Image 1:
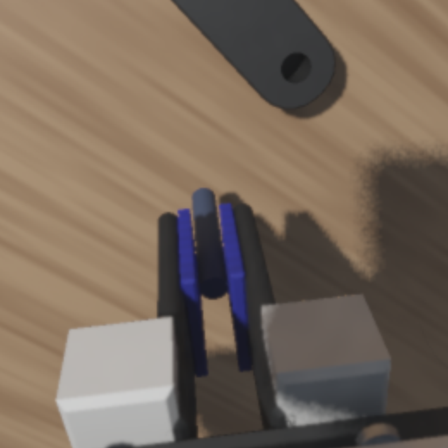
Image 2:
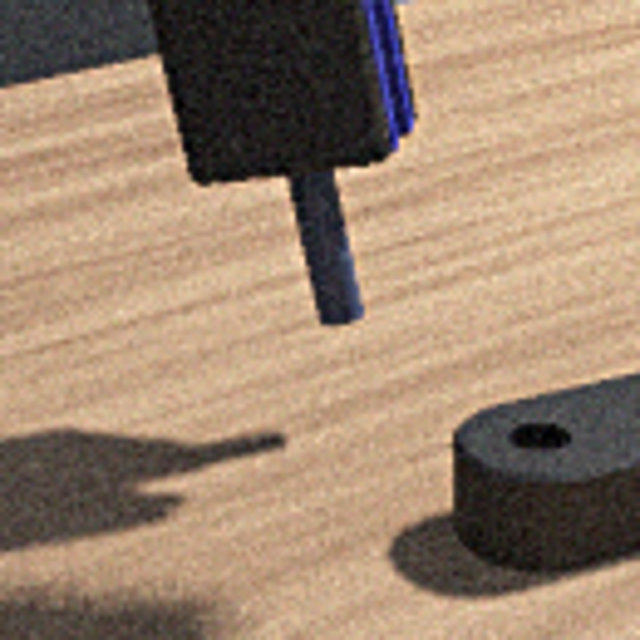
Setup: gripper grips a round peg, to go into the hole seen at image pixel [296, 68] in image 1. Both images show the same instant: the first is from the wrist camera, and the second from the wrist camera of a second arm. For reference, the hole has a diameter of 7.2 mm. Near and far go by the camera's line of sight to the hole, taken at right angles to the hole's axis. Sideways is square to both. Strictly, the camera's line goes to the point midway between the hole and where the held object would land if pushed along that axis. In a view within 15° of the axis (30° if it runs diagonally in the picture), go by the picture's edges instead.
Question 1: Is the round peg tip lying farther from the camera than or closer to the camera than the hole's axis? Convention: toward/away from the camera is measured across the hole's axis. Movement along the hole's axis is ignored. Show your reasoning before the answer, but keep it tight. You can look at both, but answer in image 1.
Image 1: tip at (203,197), hole at (296,68)
Image 2: tip at (342,318), hole at (539,436)
Let g be the gap along the axis, d the offset away from image 1's camera, and s the offset to the right in image 1
s ≈ -34.1 mm
In image 1 it looks 0.7 mm out along the axis: 0.33 g + 0.86 d + 0.38 s = 0.7
In image 2 it looks 14.3 mm out along the axis: 0.9 g - 0.12 d - 0.43 s = 14.3
Solving: g = 1.6 mm, d = 15.3 mm
Answer: farther
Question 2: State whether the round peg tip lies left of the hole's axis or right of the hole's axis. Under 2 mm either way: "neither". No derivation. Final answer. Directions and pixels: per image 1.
left
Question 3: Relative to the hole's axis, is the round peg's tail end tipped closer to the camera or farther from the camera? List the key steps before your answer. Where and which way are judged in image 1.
Tip at (203,197)
30 mm back along its center line: (213,287)
If it were straight, that would be at (220,263)
The difference has a component of 18.4 px farther from the camera
At about 4.63 px/mm, that's 18.4 / 4.63 = 4.0 mm
Its tail end leans asin(4.0 / 30) = 8° that way, so its tip points closer to the camera
Answer: farther
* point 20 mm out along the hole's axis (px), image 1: (323,87)
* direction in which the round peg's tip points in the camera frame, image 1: [-0.07, -0.48, 0.88]
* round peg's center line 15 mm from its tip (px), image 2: (315,198)
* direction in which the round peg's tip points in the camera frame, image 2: [0.15, 0.87, 0.47]
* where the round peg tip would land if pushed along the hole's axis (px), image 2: (343,332)
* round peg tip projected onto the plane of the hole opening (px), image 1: (202,194)
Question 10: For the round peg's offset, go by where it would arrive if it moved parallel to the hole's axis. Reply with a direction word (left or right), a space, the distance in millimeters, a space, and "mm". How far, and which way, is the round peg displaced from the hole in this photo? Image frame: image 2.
left 22.4 mm
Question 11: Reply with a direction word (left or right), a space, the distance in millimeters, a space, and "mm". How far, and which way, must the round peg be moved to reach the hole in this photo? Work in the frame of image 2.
right 22.4 mm
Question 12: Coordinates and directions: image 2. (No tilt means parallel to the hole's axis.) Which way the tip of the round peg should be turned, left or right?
It should be turned to the left.
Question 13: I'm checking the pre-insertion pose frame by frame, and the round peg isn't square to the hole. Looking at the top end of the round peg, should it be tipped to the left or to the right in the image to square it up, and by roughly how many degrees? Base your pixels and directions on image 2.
To the right, about 9°
